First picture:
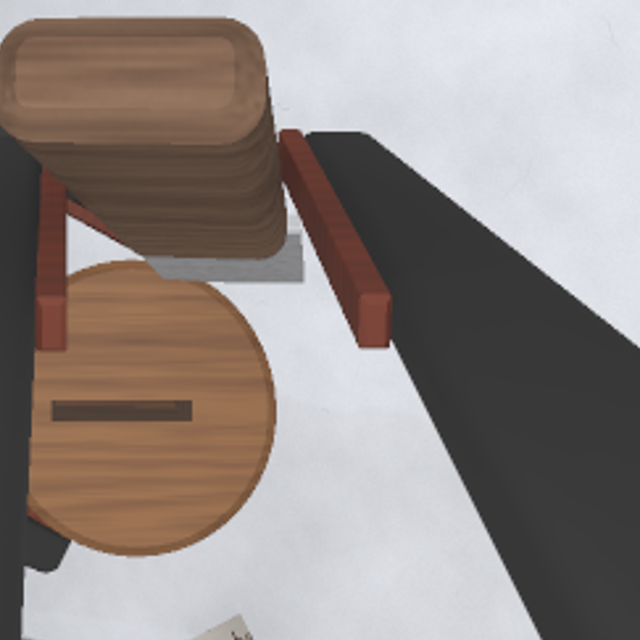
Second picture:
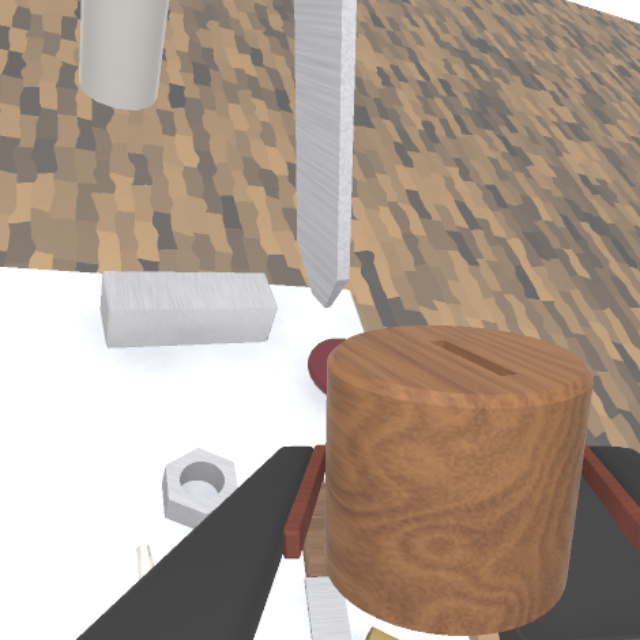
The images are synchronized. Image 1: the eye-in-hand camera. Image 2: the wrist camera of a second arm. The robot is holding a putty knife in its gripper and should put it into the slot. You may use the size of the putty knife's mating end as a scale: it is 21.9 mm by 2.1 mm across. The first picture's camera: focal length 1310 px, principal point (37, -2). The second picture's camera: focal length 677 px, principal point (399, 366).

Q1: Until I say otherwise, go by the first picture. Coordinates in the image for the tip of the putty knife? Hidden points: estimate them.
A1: (236, 279)

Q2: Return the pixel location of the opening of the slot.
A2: (121, 411)

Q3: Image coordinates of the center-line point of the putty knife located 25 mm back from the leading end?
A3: (226, 261)

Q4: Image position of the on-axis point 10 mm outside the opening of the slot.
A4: (124, 415)

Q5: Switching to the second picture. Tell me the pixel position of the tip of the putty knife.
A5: (321, 300)

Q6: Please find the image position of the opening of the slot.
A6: (470, 356)

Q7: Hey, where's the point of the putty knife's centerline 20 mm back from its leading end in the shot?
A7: (321, 191)

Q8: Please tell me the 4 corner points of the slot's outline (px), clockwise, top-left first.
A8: (428, 341), (443, 340), (517, 374), (501, 376)

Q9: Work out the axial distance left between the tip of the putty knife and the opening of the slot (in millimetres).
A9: 7.6 mm

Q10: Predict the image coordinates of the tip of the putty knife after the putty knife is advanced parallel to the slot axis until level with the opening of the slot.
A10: (320, 340)

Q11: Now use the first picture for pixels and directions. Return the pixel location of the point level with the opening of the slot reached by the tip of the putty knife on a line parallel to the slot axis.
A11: (230, 280)

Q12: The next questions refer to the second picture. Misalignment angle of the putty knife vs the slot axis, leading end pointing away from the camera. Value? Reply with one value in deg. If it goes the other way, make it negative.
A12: 11.0

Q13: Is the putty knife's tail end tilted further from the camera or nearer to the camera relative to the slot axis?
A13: Nearer

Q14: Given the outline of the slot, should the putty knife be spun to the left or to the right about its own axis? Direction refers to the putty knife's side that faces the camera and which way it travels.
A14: Right

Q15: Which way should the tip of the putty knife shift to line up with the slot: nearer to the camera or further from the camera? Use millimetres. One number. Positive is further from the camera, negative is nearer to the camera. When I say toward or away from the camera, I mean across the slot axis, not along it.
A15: -6.4

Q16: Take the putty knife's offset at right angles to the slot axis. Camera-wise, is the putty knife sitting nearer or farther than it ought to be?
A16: farther

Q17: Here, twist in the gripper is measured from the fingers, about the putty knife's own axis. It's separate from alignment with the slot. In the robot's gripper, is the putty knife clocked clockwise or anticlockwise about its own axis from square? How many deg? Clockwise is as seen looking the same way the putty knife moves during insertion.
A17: Clockwise, 3.5 degrees

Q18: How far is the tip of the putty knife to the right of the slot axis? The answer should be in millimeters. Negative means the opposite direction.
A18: -27.3

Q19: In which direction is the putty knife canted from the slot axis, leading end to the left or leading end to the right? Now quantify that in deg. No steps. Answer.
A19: Left, 0.9 degrees

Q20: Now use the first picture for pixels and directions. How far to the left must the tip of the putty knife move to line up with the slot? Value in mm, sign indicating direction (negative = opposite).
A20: 18.6
